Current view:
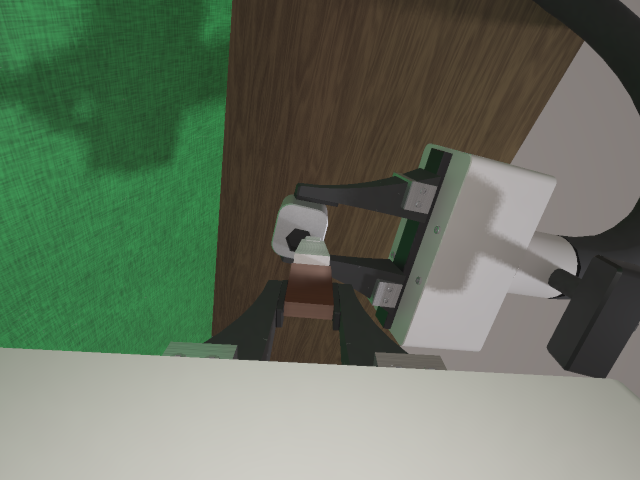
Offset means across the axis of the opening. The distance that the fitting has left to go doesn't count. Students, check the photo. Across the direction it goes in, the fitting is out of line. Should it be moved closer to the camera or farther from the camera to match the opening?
Closer

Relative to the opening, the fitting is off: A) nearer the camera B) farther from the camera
B

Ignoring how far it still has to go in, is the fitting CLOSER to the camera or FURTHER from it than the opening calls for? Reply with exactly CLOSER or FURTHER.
FURTHER

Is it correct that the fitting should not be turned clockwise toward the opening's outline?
No

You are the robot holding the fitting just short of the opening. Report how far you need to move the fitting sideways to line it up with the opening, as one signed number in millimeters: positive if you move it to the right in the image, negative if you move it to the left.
-7.4 mm

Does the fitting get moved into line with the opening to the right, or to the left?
left
